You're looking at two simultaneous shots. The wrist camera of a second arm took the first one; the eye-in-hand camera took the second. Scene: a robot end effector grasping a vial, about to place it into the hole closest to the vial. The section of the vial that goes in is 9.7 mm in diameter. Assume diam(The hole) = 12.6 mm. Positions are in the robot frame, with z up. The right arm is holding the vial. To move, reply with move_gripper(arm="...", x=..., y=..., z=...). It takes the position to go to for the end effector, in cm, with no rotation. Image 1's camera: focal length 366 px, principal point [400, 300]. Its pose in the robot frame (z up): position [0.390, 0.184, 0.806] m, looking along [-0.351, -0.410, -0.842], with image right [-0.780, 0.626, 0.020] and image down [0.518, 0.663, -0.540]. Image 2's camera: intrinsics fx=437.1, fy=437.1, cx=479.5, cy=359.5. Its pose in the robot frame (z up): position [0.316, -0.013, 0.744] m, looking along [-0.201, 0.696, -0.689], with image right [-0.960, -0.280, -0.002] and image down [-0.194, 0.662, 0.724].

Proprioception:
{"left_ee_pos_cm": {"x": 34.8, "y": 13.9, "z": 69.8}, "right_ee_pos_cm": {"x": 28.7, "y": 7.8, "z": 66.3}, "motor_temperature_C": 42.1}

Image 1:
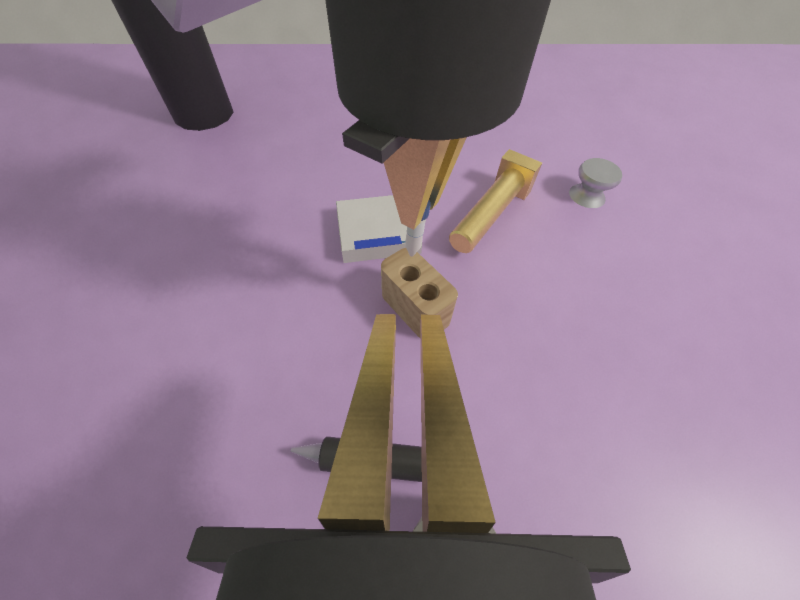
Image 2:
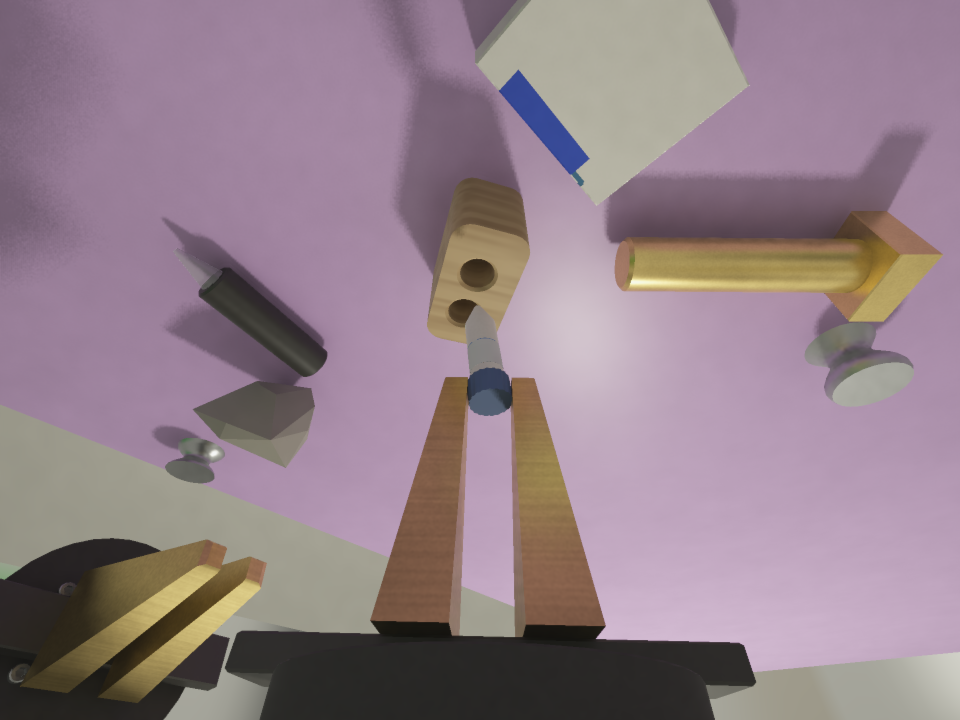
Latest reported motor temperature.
42.1 C
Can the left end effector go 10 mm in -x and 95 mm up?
move_gripper(arm="left", x=33.8, y=13.9, z=79.3)
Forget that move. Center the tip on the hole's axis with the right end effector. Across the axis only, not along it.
move_gripper(arm="right", x=28.7, y=7.8, z=66.3)
